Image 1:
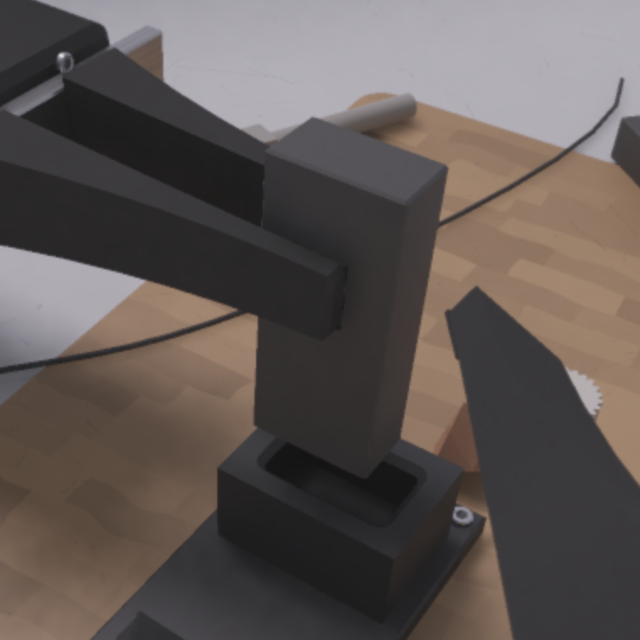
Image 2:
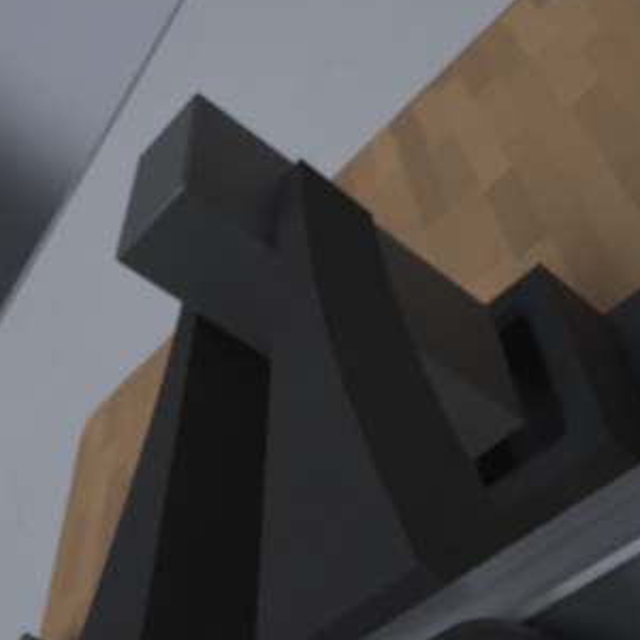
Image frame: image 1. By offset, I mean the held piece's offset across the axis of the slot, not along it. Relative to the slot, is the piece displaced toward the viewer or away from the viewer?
Away from the viewer
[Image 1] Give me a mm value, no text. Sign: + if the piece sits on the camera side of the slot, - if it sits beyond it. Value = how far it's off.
-2.4
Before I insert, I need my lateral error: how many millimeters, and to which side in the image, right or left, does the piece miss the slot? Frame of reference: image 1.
4.8 mm, left
